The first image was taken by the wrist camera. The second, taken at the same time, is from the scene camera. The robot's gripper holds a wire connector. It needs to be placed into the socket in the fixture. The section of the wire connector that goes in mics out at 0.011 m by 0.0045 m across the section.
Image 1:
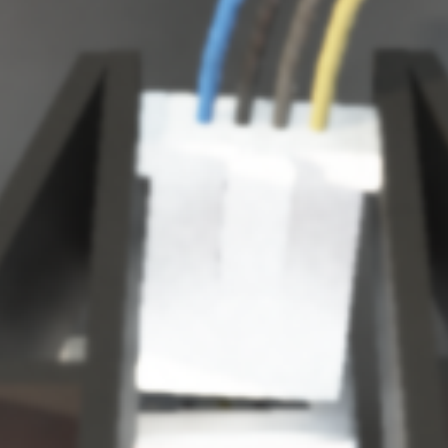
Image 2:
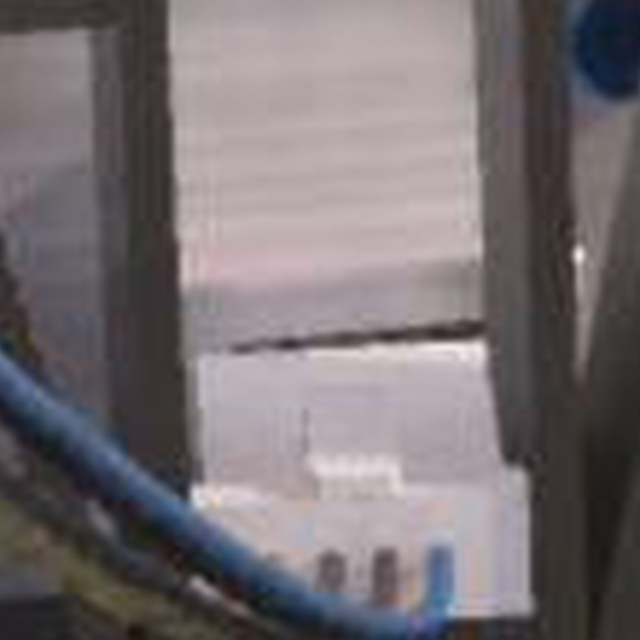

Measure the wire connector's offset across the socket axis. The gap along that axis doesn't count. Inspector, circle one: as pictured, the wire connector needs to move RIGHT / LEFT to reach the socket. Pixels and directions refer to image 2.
Right
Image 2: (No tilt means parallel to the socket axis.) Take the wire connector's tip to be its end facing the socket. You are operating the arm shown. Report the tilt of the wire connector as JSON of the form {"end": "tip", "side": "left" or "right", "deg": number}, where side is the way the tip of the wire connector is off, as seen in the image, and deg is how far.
{"end": "tip", "side": "right", "deg": 5}
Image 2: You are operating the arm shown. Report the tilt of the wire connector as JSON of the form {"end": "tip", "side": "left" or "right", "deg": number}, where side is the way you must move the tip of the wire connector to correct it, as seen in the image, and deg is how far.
{"end": "tip", "side": "left", "deg": 5}
